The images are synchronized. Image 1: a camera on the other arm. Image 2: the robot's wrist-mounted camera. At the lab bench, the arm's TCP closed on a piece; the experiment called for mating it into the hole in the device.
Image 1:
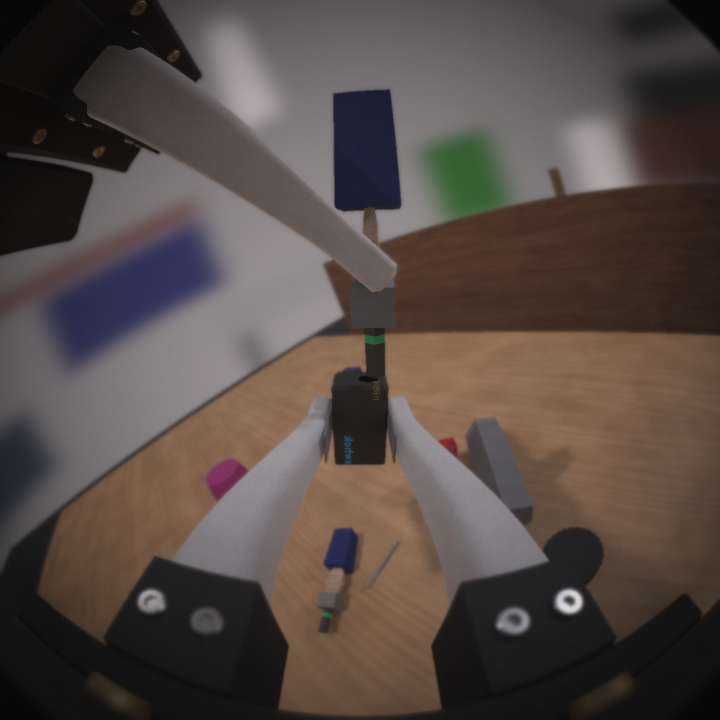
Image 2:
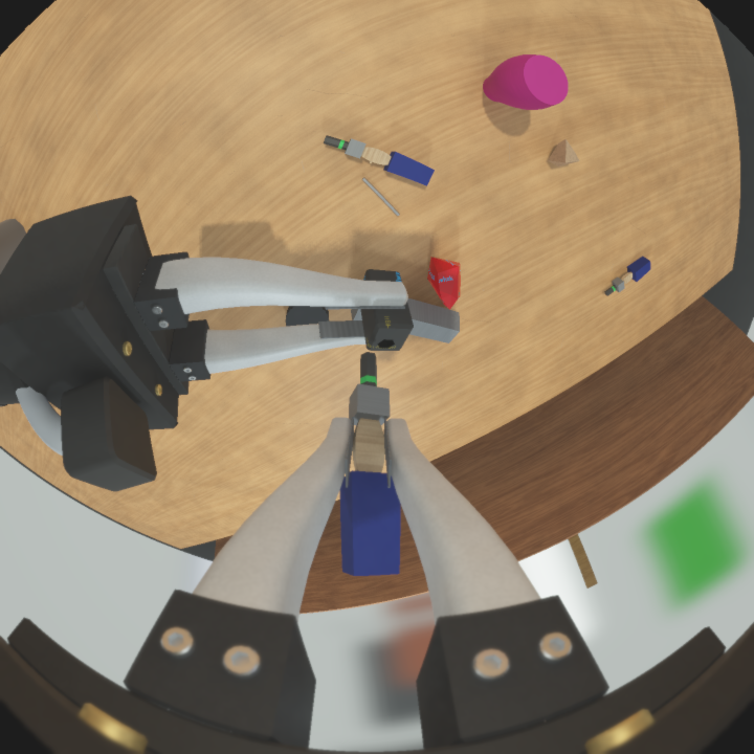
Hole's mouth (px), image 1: (368, 378)
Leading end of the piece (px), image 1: (376, 373)
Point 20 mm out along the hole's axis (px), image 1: (368, 324)
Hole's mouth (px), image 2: (386, 344)
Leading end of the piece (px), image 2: (368, 356)
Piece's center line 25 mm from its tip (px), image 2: (368, 408)
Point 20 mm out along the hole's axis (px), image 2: (393, 384)
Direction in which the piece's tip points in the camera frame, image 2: [-0.01, -0.86, 0.52]
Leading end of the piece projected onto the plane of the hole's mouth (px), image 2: (367, 346)
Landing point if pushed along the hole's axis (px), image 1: (375, 387)
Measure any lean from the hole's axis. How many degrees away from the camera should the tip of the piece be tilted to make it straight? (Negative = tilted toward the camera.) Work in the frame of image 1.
-8°
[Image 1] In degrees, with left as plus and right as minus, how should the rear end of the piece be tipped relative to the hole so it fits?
-2°
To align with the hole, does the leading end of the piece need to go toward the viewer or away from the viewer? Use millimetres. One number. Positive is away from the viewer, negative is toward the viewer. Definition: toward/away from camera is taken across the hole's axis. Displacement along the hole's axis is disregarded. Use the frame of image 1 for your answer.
8
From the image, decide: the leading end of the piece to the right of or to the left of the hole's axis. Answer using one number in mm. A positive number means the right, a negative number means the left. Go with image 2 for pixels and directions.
-8
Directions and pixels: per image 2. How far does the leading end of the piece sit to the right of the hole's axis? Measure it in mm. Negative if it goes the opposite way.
-8
